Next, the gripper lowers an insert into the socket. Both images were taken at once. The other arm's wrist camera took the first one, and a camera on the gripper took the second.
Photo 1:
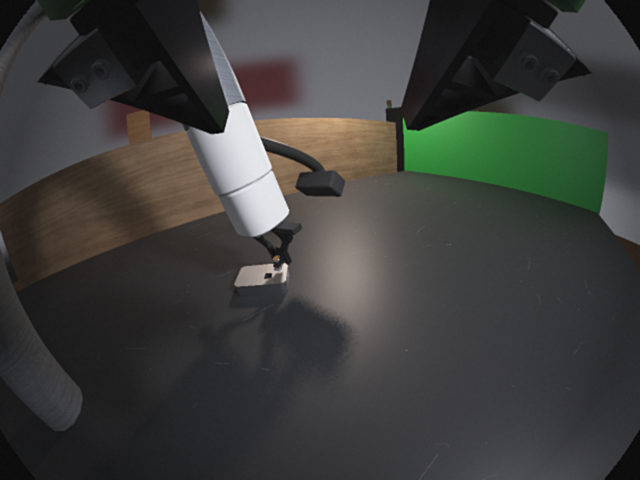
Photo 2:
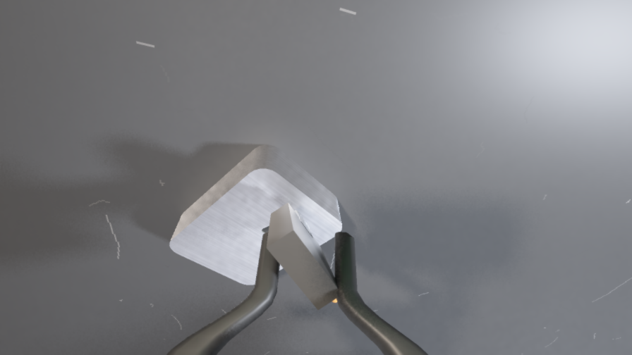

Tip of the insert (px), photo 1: (277, 269)
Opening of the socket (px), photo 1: (268, 275)
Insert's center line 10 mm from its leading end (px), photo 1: (279, 261)
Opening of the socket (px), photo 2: (280, 233)
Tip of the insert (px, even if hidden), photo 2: (294, 223)
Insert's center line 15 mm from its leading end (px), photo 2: (300, 244)
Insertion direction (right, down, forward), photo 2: [-0.06, -0.62, 0.78]
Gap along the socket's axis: 4.8 mm
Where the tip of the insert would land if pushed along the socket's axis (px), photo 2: (294, 214)
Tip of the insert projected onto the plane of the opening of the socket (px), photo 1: (278, 273)

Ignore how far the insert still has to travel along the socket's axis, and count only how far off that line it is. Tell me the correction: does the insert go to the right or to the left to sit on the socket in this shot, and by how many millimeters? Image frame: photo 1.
To the left, 12.3 millimeters

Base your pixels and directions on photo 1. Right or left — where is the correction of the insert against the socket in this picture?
Left

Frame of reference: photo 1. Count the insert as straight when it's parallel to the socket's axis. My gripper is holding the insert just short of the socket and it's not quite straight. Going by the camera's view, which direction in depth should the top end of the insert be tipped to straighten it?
Toward the camera

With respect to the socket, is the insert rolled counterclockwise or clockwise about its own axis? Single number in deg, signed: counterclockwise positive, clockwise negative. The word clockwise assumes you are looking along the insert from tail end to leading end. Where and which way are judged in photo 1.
-13

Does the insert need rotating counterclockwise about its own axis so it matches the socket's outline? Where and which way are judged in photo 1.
Yes
